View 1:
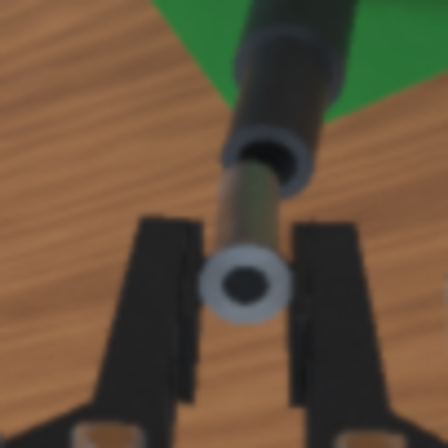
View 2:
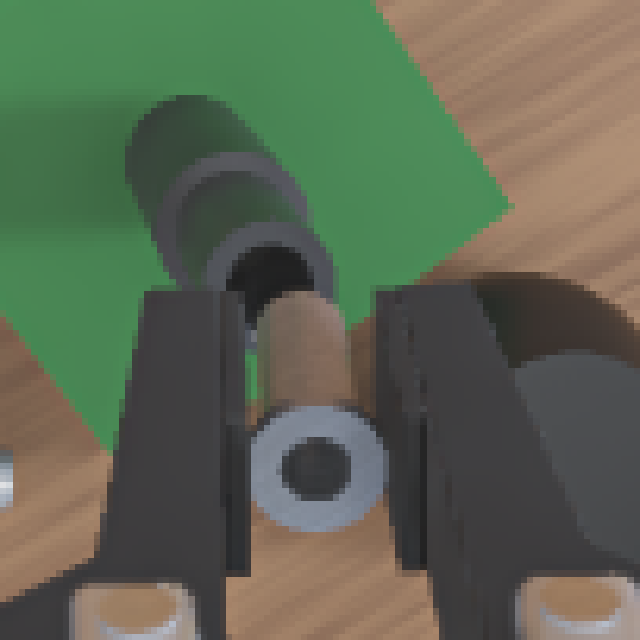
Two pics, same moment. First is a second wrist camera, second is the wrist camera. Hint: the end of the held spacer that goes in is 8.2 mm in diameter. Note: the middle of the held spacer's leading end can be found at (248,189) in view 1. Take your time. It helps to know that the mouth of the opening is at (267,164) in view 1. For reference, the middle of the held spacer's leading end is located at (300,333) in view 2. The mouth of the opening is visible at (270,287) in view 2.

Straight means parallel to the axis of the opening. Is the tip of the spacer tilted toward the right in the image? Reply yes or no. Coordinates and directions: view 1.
no
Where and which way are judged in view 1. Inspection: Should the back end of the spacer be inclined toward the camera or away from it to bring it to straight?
The back end should be inclined 10° away from the camera.
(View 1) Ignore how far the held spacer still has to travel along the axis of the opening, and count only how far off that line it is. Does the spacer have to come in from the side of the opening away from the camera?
No
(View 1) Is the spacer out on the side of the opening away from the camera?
No
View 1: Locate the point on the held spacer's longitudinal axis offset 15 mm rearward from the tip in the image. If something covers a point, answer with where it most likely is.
(247,248)
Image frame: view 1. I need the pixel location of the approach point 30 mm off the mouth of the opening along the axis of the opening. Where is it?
(231,309)
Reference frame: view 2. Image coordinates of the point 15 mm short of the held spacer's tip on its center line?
(310,415)
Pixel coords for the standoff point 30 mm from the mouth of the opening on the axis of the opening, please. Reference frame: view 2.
(334,390)
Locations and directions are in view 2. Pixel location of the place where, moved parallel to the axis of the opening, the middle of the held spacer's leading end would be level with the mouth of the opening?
(283,307)
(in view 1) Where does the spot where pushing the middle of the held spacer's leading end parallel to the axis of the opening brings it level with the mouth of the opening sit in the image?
(258,151)
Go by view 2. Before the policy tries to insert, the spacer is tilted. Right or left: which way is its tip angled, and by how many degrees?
Right, 7 degrees
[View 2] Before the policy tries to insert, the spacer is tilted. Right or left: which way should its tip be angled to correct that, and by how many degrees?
Left, 7 degrees
